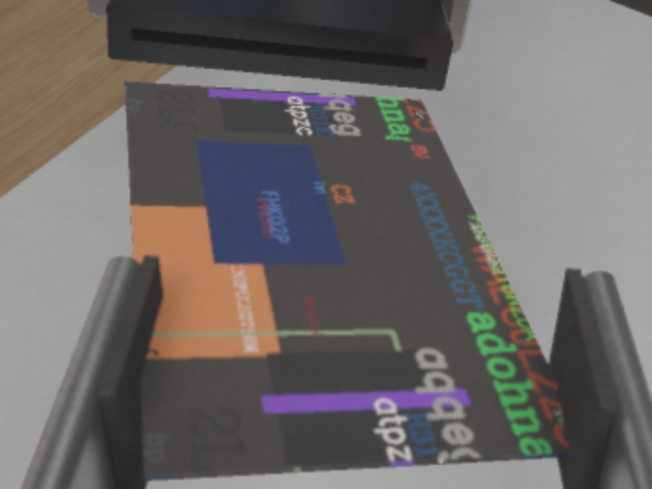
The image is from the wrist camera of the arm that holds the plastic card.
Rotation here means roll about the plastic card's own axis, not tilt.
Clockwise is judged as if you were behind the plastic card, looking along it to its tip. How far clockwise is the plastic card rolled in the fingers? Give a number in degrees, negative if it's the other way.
9
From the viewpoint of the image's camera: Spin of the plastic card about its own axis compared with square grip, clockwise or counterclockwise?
clockwise
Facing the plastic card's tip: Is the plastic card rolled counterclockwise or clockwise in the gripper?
counterclockwise
